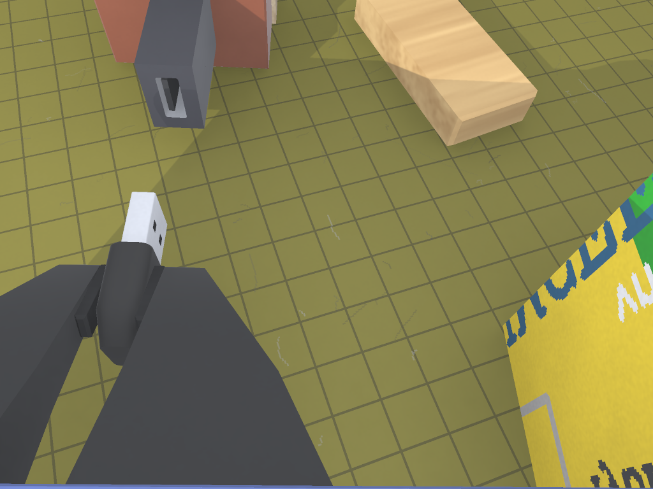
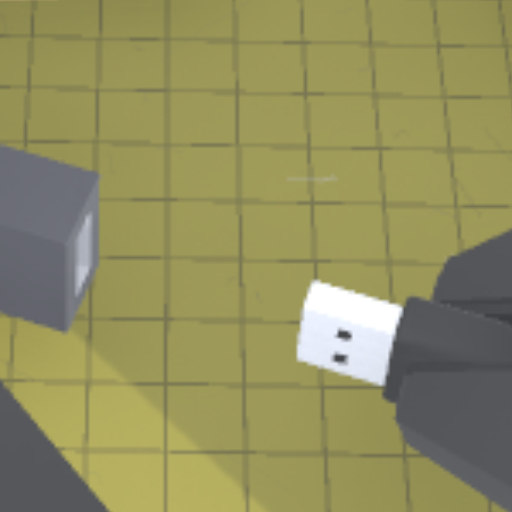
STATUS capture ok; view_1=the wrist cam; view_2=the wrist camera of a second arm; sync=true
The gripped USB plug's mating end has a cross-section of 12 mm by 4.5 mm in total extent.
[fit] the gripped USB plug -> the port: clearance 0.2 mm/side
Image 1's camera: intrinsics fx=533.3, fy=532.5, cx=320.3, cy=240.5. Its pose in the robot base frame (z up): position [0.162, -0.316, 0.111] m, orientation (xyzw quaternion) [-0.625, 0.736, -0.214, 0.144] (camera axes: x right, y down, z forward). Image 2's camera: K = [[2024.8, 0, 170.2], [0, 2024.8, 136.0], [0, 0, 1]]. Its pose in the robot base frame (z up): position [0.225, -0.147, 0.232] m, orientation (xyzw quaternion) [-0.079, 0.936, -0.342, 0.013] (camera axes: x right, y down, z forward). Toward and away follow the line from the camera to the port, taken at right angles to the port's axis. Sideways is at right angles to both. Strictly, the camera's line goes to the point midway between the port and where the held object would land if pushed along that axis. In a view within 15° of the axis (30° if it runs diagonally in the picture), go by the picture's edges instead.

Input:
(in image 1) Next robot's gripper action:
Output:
It's lined up and straight, so slide it straight in.
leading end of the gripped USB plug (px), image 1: (150,208)
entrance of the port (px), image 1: (171,98)
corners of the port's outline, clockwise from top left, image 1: (154,77), (177,78), (187,117), (166,117)
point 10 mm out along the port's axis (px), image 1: (165,132)
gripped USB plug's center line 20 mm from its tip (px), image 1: (133,300)
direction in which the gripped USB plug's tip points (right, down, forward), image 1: [0.00, -0.87, 0.50]
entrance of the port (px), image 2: (83,254)
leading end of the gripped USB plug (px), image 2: (304,320)
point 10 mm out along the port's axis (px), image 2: (155,276)
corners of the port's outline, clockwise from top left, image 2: (89,211), (90,268), (76,296), (76,240)
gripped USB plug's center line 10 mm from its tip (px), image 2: (379,342)
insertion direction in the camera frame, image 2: [-0.94, -0.27, 0.19]
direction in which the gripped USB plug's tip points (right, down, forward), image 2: [-0.94, -0.27, 0.19]
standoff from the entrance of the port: 30 mm
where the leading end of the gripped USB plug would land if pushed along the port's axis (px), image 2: (83,253)
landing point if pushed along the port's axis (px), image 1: (171,97)
